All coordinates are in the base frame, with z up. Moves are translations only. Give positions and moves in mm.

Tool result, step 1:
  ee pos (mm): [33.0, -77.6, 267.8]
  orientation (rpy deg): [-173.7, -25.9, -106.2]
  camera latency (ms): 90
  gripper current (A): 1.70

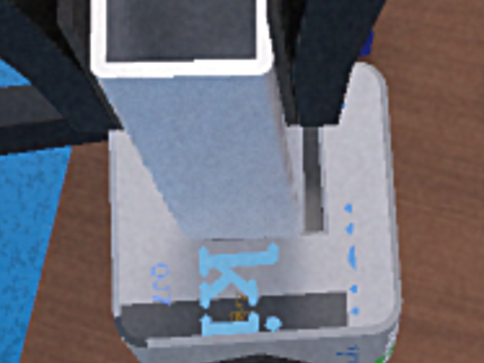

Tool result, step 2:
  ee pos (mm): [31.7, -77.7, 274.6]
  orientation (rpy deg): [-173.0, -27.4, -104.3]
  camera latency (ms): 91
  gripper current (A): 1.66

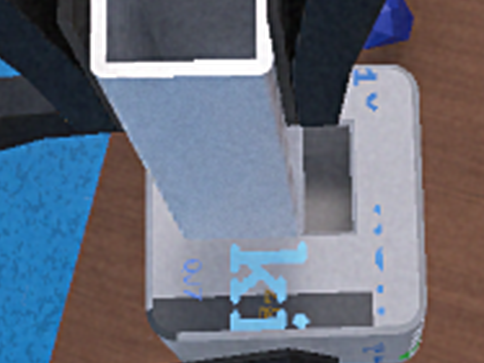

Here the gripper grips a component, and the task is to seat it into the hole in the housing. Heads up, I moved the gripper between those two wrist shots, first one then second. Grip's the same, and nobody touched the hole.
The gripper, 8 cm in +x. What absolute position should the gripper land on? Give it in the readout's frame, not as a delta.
[111.7, -77.7, 274.6]

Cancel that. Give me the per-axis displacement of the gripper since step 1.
[-1.3, -0.1, 6.8]
